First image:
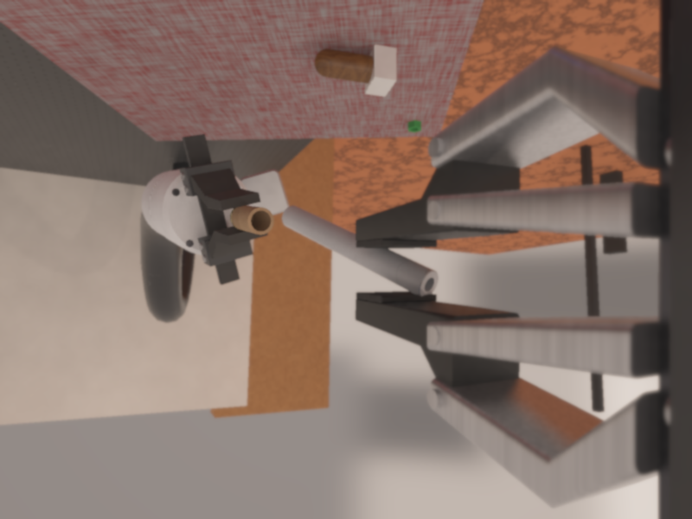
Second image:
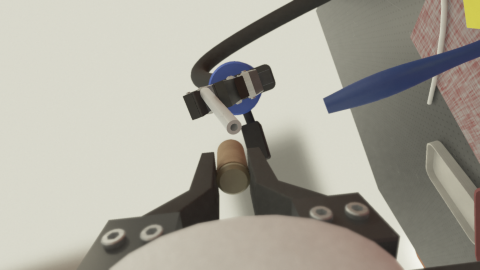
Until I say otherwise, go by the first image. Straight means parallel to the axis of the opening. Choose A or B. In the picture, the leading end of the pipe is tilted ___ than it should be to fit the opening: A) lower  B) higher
B

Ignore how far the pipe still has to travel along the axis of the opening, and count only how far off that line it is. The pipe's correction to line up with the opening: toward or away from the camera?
Toward

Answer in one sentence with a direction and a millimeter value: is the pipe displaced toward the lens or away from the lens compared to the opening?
It is displaced 1.6 mm away from the lens.

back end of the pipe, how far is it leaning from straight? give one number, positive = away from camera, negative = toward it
+14°

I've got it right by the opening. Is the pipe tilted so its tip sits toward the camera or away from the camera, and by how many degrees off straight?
Tip toward the camera, 14°

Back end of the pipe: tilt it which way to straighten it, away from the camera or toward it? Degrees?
Toward the camera, 14°

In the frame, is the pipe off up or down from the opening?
up

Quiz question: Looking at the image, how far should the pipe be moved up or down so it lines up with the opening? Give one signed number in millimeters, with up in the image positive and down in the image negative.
-4.6 mm
